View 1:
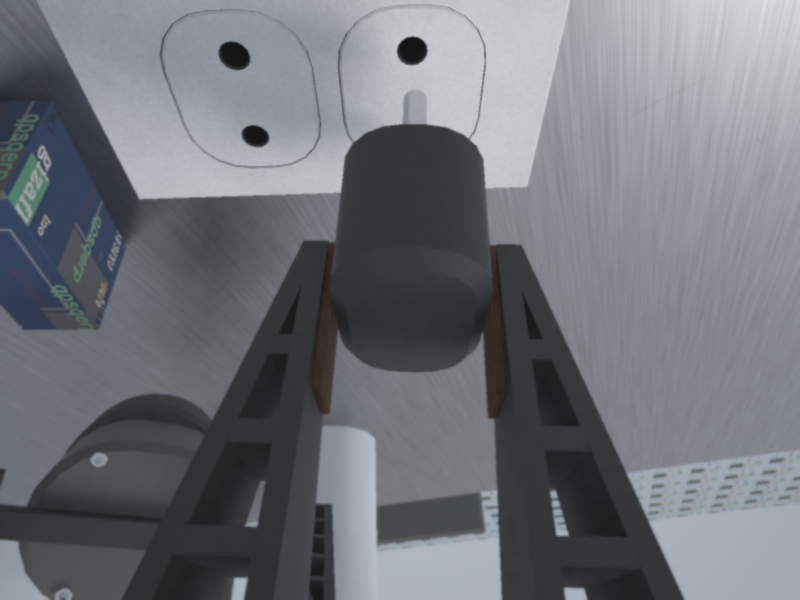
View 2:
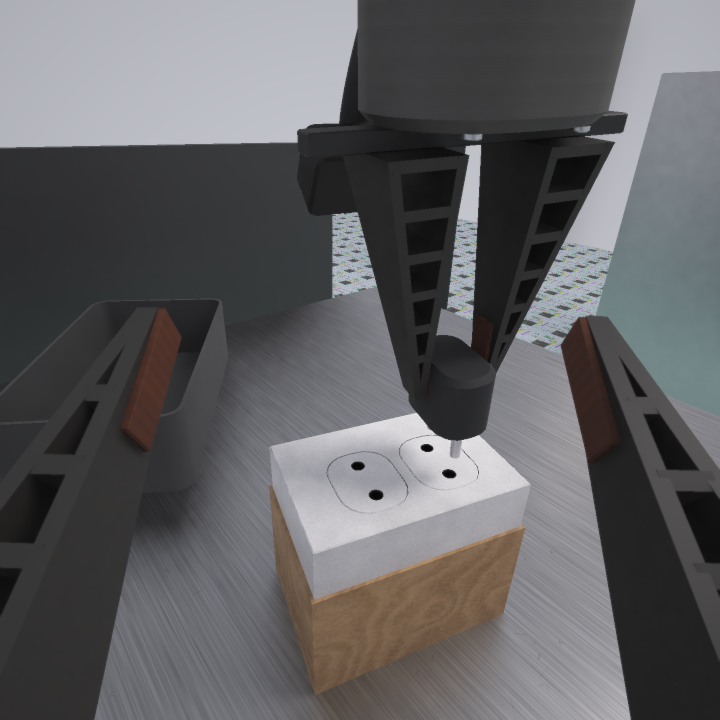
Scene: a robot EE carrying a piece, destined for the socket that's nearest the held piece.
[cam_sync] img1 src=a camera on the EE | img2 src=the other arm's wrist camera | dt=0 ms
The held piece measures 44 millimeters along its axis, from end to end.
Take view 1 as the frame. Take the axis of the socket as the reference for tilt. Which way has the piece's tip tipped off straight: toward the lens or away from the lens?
Toward the lens, by 3.9°.
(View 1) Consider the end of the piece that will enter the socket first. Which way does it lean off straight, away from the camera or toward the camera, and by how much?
Toward the camera, 3.9°
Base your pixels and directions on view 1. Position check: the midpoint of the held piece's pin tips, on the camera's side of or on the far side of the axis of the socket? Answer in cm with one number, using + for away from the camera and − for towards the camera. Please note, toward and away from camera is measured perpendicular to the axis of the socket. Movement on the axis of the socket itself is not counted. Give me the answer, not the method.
0.18
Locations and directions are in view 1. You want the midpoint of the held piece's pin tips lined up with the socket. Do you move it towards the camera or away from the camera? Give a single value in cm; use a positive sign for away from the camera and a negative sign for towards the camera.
-0.18
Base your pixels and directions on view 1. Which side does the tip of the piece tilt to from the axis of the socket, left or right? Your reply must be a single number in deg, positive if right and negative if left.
4.1
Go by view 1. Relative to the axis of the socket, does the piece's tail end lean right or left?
left
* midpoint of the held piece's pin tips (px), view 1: (414, 137)
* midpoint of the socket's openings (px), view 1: (411, 94)
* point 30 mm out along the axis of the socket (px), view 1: (420, 194)
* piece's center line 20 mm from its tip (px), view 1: (412, 214)
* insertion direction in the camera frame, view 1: [-0.04, -0.81, 0.59]
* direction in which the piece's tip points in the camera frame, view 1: [0.03, -0.85, 0.53]
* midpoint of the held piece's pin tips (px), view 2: (442, 441)
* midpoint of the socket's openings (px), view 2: (437, 460)
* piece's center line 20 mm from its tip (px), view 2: (446, 404)
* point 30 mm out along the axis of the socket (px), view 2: (444, 403)
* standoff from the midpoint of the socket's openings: 1.19 cm
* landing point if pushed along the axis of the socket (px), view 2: (439, 462)
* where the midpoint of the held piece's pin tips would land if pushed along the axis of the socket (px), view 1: (411, 101)
